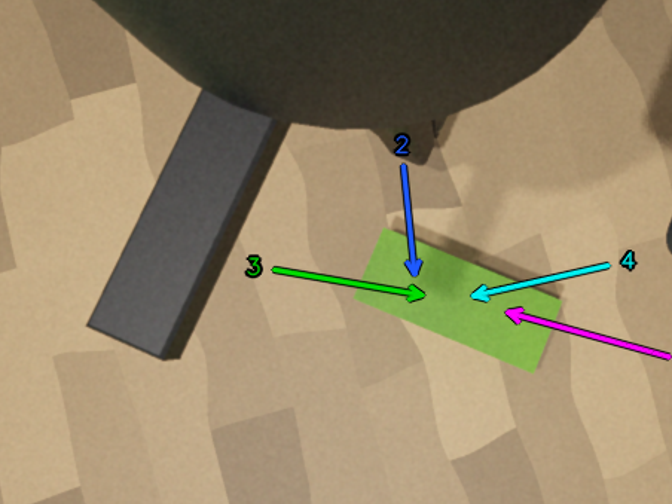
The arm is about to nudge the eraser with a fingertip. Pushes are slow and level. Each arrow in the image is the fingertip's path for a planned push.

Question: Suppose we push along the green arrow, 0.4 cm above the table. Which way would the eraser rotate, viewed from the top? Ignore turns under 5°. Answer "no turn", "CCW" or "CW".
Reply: no turn
